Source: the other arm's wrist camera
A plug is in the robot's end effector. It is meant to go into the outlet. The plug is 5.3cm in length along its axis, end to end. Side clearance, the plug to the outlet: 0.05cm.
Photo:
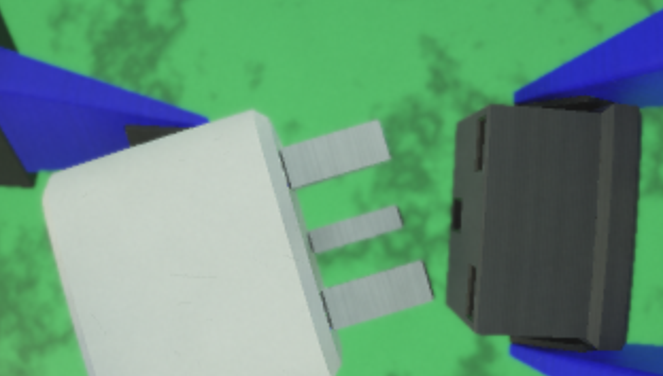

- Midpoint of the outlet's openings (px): (464, 216)
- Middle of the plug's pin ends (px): (403, 213)
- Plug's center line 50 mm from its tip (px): (116, 298)
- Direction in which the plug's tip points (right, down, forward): [0.96, -0.29, 0.03]
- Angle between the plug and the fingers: 21 degrees
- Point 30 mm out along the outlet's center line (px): (275, 205)
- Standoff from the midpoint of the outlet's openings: 9.4 mm
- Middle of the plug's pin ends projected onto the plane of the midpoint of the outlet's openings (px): (459, 217)
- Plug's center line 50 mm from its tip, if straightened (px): (104, 196)

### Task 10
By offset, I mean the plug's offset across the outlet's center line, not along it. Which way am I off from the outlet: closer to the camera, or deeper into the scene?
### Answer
Deeper into the scene.

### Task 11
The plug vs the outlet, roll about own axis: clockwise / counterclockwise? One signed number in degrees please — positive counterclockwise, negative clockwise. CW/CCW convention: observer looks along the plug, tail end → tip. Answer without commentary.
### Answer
6

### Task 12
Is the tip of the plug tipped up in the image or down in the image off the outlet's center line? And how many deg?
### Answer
Up, 20 degrees
